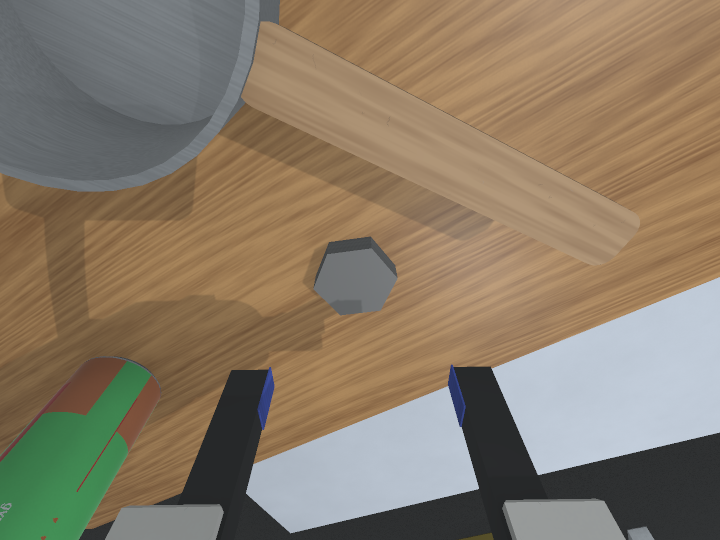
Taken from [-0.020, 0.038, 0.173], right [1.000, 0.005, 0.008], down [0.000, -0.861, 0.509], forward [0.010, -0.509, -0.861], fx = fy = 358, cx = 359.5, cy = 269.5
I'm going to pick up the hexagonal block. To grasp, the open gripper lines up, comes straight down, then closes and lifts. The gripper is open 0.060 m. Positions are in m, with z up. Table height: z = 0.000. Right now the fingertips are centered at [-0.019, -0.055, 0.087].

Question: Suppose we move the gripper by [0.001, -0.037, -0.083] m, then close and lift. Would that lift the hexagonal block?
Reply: No.

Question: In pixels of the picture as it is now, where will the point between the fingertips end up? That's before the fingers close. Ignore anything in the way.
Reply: [360, 313]

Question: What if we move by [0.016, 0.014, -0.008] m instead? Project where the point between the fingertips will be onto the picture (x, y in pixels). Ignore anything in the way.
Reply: [408, 329]

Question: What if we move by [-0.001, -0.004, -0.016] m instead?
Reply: [358, 350]

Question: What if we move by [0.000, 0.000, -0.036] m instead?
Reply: [360, 311]

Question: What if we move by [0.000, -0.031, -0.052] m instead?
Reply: [359, 339]
